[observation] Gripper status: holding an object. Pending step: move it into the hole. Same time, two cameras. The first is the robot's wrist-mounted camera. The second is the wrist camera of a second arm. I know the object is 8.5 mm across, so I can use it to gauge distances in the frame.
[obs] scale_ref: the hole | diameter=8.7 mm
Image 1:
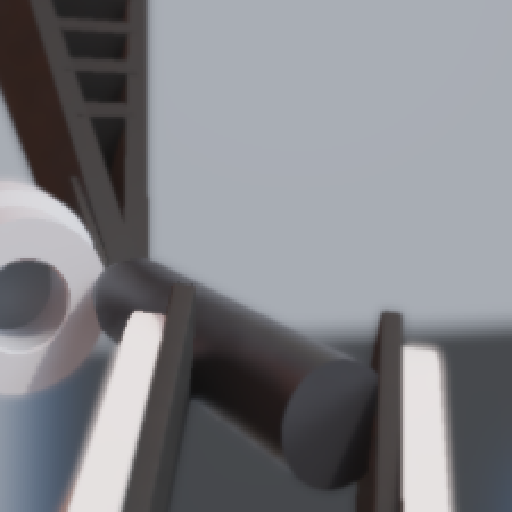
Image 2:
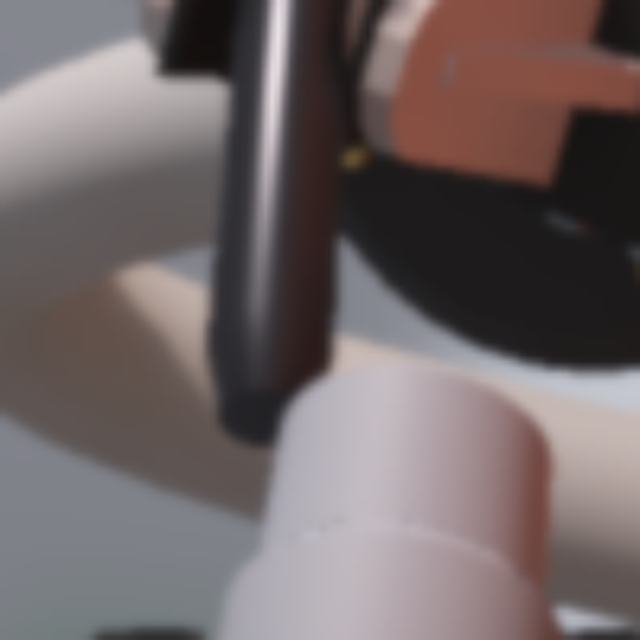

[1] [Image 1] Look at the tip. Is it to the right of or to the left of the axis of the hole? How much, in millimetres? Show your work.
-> Tip at (120, 291), hole at (24, 306)
Gap along the axis ≈ 0.4 mm
Pushed straight in, it lands at (119, 290)
Its miss has a component of 95.4 px right
Scale that way ≈ 9.94 px/mm
Offset = 95.4 / 9.94 = 9.6 mm
=> 9.6 mm right

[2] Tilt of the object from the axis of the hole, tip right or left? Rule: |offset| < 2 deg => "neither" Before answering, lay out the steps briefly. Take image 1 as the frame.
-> Tip at (120, 291)
30 mm back along its center line: (248, 370)
If it were straight, that would be at (213, 369)
The difference has a component of 35.9 px right
At about 12.24 px/mm, that's 35.9 / 12.24 = 2.9 mm
Its back end leans asin(2.9 / 30) = 6° that way, so its tip points left
=> left

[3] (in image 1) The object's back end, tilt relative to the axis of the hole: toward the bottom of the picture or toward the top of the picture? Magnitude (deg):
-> 1 deg down

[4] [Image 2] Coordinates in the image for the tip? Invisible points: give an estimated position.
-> (265, 419)

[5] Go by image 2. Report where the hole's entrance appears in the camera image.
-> (416, 453)

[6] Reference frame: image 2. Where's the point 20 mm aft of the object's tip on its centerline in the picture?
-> (282, 169)

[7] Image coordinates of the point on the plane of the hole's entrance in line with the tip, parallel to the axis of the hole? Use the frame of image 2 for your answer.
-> (263, 425)

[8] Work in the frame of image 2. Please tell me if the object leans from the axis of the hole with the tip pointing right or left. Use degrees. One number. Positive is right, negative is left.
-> 6

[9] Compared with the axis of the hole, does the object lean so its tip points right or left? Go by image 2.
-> right
